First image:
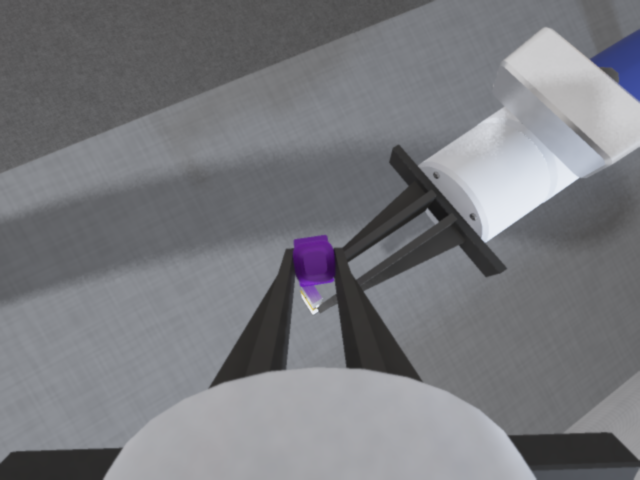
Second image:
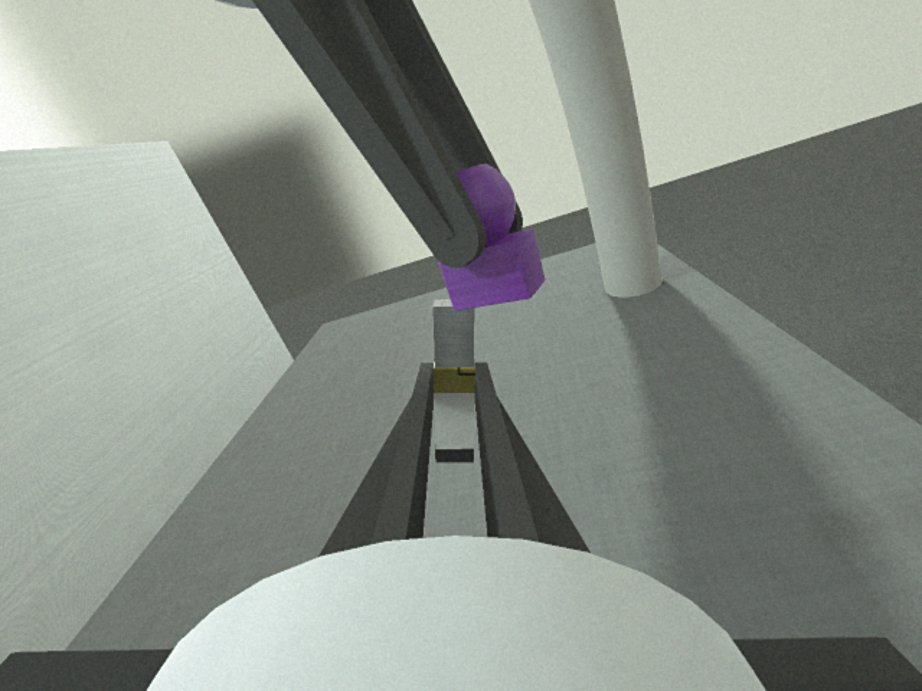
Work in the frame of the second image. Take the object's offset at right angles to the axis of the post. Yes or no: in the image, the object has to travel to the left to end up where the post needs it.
Yes
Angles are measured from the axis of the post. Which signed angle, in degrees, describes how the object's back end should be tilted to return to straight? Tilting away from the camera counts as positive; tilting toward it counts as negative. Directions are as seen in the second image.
-7°
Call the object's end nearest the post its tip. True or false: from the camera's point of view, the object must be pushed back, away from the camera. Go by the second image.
True
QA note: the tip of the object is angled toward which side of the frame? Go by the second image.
Right
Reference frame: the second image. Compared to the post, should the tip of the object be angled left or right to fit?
Left.
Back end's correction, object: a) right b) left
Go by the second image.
a
